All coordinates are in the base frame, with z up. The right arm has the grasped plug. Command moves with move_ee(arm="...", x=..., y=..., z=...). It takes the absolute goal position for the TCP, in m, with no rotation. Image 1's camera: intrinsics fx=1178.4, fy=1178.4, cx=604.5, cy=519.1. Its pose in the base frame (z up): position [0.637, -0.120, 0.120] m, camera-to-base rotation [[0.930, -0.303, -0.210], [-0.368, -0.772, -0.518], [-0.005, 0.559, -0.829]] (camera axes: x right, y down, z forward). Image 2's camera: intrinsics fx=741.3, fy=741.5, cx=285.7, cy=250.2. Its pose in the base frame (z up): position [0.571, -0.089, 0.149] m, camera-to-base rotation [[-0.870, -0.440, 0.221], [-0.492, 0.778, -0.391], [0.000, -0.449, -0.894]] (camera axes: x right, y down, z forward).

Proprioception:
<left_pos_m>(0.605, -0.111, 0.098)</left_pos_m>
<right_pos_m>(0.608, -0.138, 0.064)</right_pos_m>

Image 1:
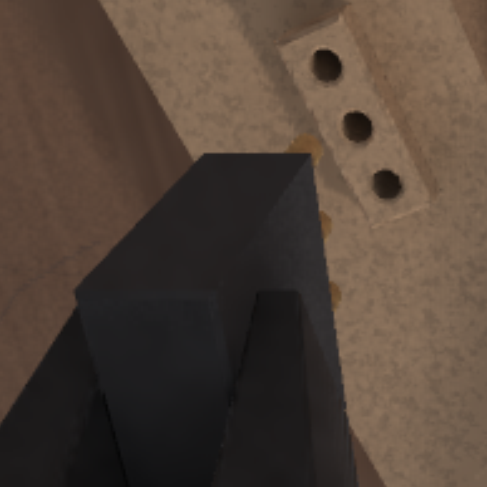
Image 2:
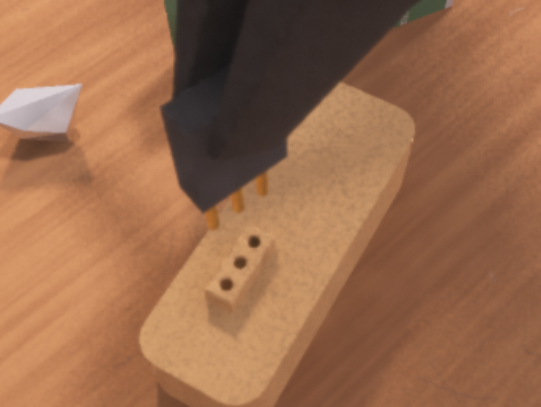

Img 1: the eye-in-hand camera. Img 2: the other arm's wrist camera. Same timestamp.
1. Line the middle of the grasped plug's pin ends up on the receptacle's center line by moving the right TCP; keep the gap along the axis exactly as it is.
move_ee(arm="right", x=0.608, y=-0.137, z=0.064)
